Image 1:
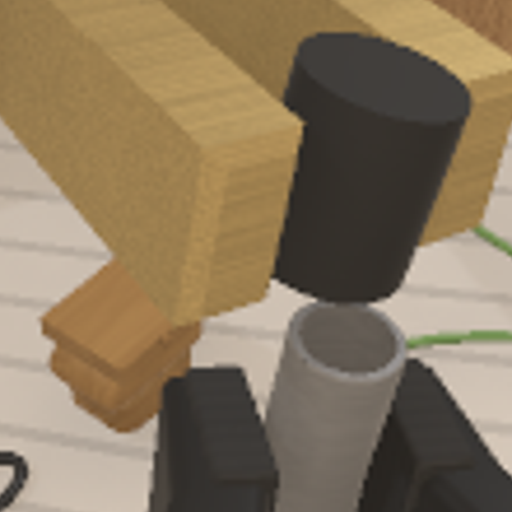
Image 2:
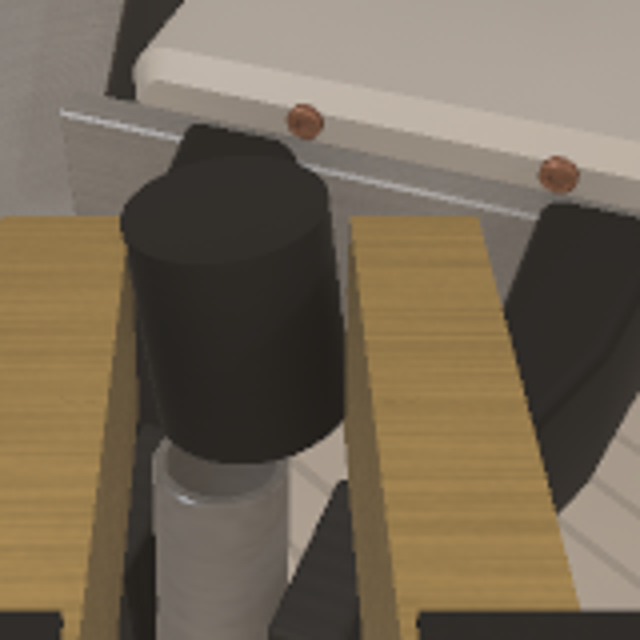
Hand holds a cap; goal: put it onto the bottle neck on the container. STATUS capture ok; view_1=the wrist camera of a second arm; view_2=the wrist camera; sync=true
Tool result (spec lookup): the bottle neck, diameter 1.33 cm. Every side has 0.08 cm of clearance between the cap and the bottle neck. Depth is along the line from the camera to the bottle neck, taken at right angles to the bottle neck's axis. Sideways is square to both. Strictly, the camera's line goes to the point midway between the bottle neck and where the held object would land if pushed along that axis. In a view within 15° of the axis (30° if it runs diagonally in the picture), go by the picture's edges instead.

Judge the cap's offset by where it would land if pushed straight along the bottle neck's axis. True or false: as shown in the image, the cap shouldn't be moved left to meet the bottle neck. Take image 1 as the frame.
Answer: True
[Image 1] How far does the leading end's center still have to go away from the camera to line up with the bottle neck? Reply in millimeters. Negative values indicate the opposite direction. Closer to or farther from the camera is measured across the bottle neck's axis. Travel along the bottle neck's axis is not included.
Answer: -0.3
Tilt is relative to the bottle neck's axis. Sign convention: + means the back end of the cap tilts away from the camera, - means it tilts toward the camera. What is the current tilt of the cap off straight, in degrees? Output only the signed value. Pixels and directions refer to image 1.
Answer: +6
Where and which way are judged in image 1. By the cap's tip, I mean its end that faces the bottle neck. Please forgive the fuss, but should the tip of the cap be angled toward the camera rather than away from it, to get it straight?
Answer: No
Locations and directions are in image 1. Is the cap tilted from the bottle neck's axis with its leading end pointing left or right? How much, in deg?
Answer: 5° left
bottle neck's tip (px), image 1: (348, 338)
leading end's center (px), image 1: (323, 253)
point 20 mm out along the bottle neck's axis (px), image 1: (391, 184)
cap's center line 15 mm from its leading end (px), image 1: (368, 126)
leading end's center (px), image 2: (255, 403)
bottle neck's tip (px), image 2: (221, 459)
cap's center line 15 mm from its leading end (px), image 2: (233, 263)
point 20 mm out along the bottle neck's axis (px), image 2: (220, 284)
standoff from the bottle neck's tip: 9.8 mm
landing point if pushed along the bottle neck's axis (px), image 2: (254, 486)
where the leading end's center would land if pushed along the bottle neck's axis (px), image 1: (304, 324)
